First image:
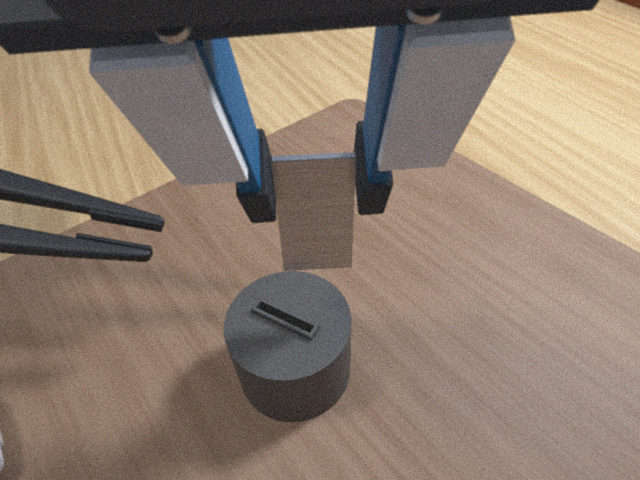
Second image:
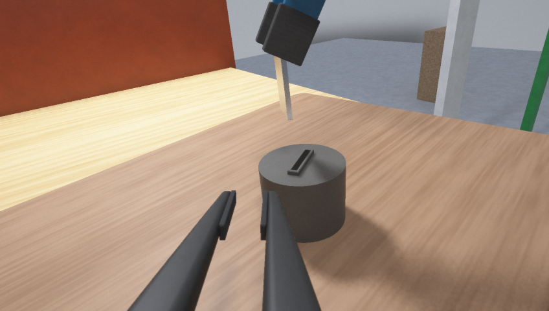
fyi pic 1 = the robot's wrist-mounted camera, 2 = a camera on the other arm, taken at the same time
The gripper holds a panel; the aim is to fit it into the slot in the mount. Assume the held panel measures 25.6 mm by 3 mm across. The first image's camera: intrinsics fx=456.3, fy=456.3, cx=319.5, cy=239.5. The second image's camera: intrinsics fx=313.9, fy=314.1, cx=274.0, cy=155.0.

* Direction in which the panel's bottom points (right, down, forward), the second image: [0.13, 0.89, 0.44]
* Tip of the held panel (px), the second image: (286, 113)
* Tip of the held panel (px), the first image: (317, 266)
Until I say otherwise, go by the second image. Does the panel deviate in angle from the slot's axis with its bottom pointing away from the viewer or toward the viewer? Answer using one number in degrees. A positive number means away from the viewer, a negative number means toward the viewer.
-1
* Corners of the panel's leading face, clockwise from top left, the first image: (283, 265), (350, 262), (351, 267), (283, 271)
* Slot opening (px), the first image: (284, 316)
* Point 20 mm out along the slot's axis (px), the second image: (299, 128)
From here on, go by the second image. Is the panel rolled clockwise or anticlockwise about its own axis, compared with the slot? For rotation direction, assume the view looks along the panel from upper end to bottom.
Anticlockwise
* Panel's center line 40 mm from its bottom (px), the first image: (314, 182)
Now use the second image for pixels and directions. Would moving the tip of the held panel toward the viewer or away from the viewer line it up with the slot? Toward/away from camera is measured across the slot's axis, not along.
Toward
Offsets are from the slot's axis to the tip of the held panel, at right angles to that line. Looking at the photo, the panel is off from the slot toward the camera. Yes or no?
No
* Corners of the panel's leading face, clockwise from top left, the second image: (280, 107), (284, 106), (292, 119), (287, 120)
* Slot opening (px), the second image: (301, 159)
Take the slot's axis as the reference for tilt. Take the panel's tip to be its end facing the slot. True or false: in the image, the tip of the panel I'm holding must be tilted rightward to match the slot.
False
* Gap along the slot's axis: 25.0 mm
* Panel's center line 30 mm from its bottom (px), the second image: (280, 62)
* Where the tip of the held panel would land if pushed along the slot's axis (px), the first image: (320, 304)
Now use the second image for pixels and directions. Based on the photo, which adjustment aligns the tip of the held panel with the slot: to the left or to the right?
Right
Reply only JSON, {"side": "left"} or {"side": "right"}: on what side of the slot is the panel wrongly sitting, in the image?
{"side": "left"}
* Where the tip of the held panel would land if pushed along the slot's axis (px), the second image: (289, 149)
